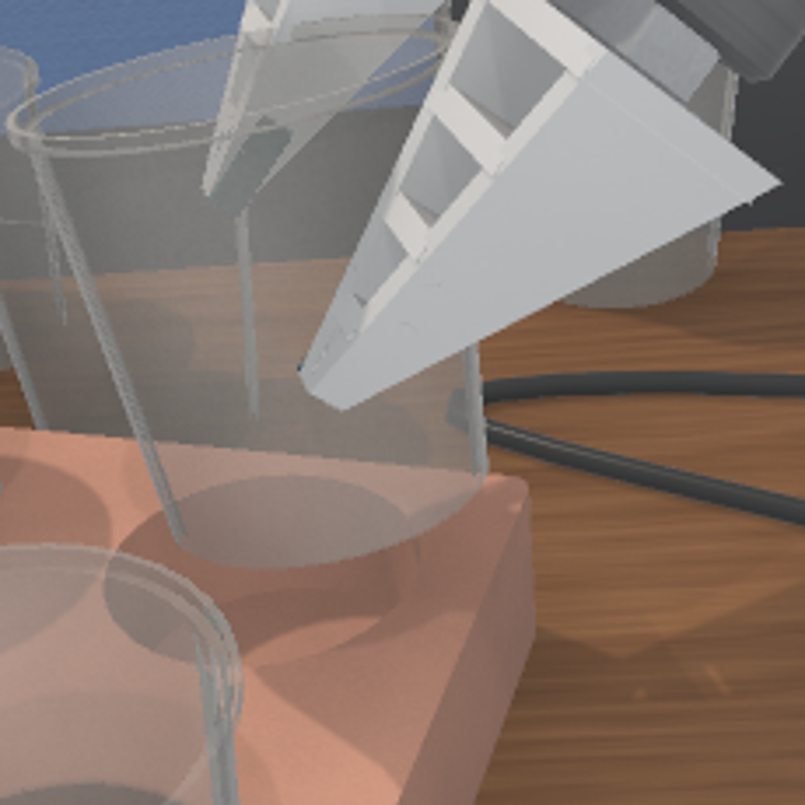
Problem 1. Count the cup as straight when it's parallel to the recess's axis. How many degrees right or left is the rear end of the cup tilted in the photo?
4° left.

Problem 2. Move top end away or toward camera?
toward

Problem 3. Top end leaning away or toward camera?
away

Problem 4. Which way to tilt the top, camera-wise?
Toward the camera.

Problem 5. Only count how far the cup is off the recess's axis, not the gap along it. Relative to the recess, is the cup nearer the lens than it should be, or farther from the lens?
Nearer

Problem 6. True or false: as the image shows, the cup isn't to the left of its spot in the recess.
True
